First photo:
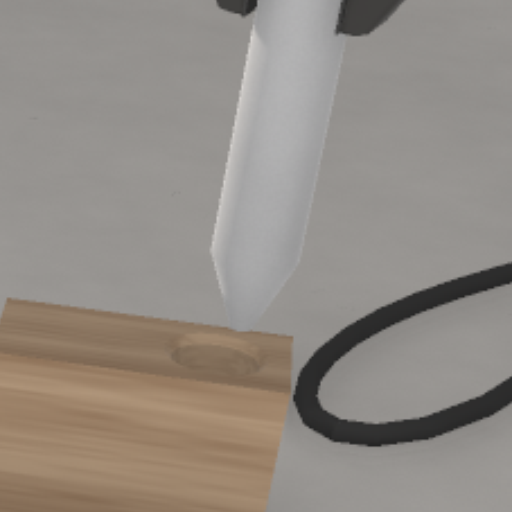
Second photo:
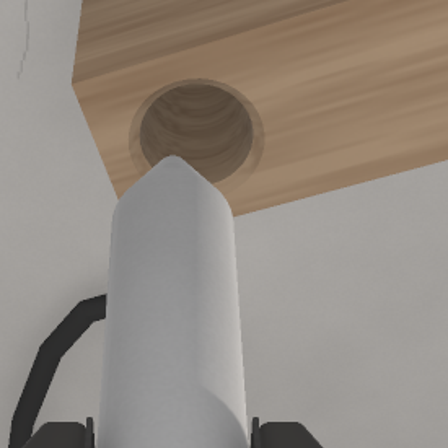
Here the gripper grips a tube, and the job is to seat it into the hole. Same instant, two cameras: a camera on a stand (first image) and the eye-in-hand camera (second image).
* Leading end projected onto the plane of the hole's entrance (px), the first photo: [234, 357]
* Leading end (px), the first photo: [240, 327]
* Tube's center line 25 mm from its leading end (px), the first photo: [260, 228]
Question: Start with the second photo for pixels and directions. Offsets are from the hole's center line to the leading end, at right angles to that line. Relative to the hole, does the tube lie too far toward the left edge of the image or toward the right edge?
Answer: It lies too far toward the left edge.
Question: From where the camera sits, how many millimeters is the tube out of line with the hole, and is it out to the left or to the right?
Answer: 4.4 mm, to the left
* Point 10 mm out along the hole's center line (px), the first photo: [223, 315]
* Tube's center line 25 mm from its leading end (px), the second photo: [172, 249]
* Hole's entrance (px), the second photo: [196, 142]
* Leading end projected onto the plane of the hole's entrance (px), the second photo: [172, 145]
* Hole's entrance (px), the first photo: [216, 354]
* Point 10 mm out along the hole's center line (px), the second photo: [197, 171]
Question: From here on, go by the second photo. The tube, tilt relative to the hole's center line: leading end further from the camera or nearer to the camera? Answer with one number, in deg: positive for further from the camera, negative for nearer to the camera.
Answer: 0
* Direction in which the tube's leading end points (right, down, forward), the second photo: [0.00, -0.70, 0.72]
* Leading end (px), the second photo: [172, 168]
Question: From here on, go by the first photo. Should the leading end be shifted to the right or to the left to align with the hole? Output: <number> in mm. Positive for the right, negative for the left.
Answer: -4.4
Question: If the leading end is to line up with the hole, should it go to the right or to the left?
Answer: Left
